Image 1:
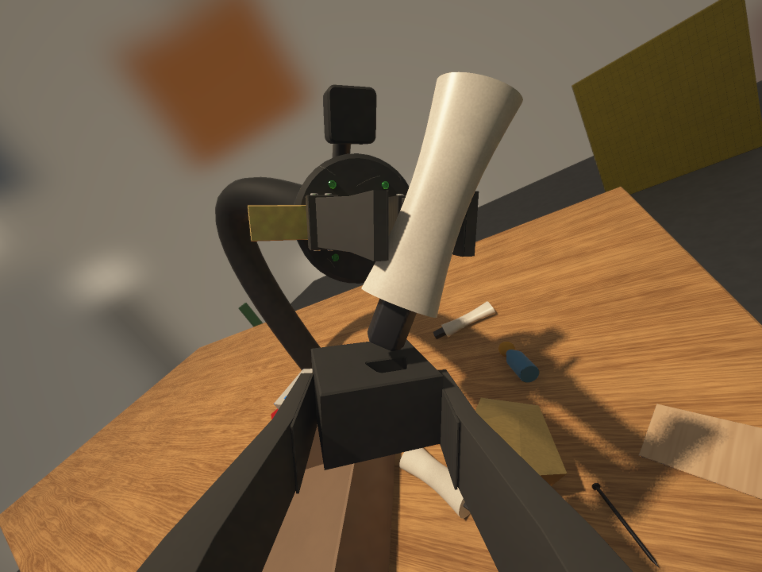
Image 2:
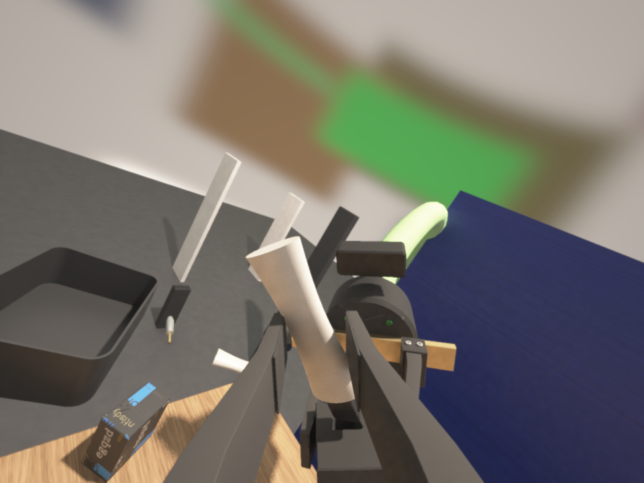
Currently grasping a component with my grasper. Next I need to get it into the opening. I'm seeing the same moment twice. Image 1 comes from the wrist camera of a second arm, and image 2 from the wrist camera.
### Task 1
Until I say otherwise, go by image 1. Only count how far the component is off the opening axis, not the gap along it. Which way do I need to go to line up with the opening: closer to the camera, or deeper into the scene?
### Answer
Closer to the camera.
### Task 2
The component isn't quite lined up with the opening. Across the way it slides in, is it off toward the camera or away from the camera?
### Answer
away
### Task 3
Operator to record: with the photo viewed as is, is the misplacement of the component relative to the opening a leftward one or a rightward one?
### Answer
Leftward
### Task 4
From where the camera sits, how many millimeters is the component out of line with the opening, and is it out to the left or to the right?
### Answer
2.5 mm, to the left
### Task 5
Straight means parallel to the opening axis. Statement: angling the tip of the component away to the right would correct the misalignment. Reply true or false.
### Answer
true
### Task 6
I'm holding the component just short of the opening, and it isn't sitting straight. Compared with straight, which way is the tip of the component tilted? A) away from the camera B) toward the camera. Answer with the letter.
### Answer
B
